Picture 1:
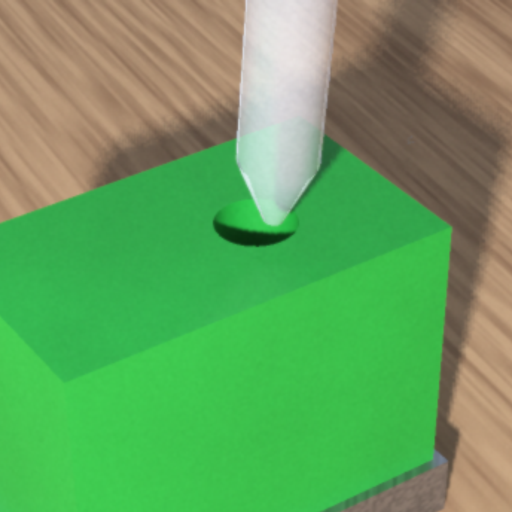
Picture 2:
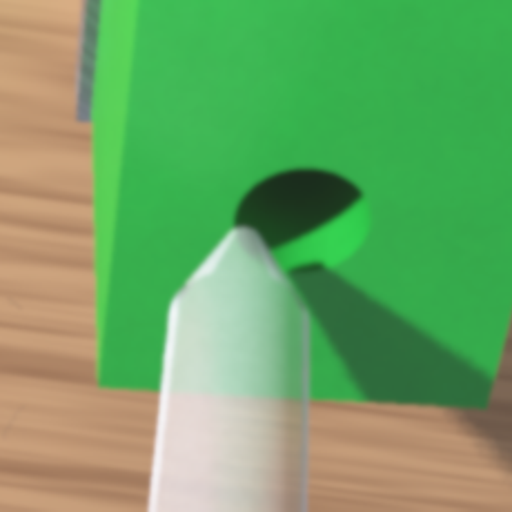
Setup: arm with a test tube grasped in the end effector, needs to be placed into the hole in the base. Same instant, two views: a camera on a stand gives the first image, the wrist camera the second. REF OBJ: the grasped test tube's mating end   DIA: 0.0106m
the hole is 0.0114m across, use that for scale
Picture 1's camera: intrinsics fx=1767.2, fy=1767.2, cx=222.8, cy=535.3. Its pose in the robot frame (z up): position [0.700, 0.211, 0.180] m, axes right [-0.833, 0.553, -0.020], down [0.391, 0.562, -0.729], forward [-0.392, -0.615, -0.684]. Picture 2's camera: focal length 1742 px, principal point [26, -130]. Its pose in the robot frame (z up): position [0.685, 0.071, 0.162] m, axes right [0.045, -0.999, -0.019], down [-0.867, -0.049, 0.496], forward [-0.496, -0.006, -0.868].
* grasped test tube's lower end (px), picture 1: [273, 218]
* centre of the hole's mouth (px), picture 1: [255, 222]
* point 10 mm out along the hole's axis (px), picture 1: [255, 156]
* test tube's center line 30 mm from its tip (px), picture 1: [290, 16]
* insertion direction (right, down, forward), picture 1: [0.02, 0.73, 0.68]
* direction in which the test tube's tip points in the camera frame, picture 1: [-0.04, 0.65, 0.76]
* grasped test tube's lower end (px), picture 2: [244, 240]
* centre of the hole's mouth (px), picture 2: [302, 221]
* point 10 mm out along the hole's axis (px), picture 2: [317, 306]
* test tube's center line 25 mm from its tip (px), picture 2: [230, 479]
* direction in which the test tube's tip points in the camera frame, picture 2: [0.15, -0.48, 0.87]
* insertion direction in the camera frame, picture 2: [0.02, -0.50, 0.87]
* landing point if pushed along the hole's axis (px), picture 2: [240, 210]
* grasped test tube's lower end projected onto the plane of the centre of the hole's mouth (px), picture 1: [273, 242]
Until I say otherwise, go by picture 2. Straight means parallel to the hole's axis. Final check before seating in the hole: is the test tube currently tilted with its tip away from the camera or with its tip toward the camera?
It is tilted with its tip 2° away from the camera.
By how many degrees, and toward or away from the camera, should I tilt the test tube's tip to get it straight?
2 degrees, toward the camera.
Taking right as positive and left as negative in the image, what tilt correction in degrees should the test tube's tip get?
-7°
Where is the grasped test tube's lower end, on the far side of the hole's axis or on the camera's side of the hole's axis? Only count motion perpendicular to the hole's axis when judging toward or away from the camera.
camera's side
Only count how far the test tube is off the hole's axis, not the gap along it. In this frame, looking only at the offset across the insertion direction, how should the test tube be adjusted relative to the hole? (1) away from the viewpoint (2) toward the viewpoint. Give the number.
1
